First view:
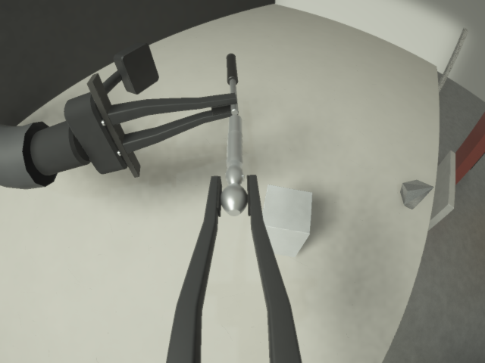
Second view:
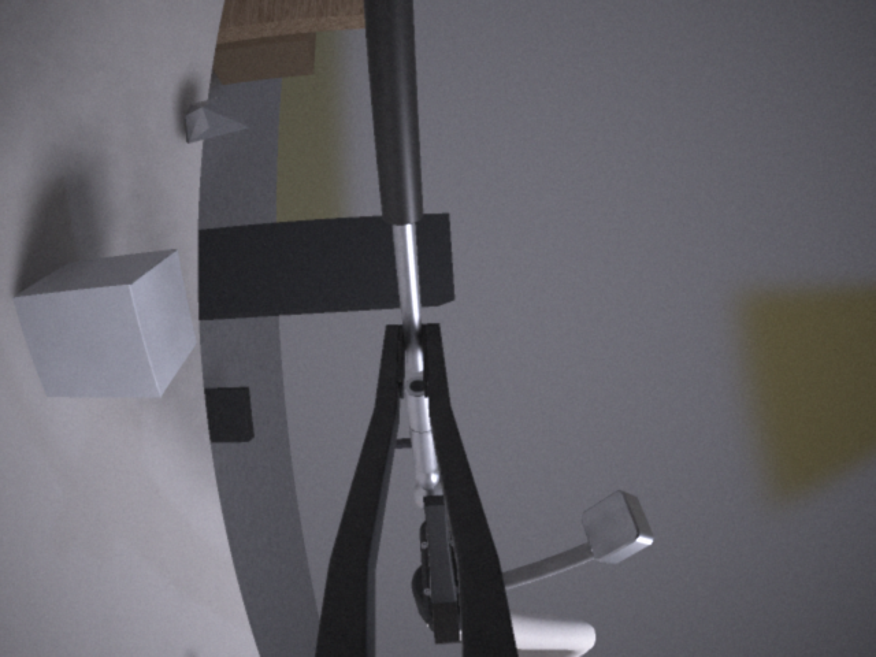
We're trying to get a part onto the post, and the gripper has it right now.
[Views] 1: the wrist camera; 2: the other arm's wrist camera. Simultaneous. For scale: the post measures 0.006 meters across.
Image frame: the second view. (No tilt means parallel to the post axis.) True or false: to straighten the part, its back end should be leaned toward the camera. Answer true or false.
false
